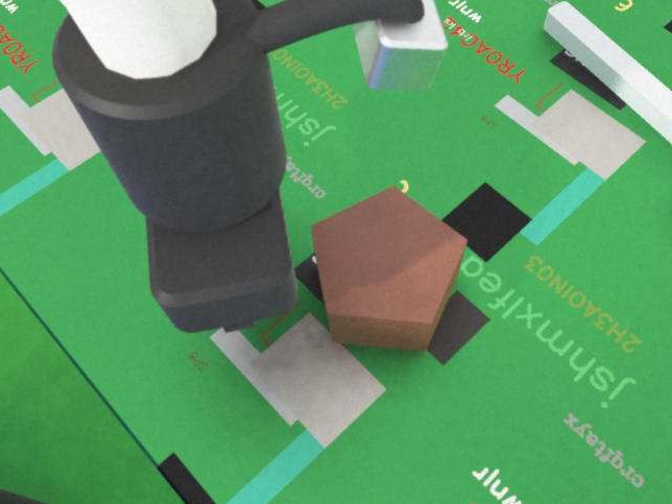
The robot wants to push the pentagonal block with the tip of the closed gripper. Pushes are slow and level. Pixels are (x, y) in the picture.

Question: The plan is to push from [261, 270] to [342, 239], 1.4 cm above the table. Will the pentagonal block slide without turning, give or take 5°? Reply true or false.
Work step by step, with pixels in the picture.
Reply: In the picture, it goes mostly right.
The center of mass is at [385, 272]. Projected to the push's height, it's at [385, 278].
The push's line passes above the center of mass.
Pushing right, above the center of mass, turns it clockwise.
Answer: false
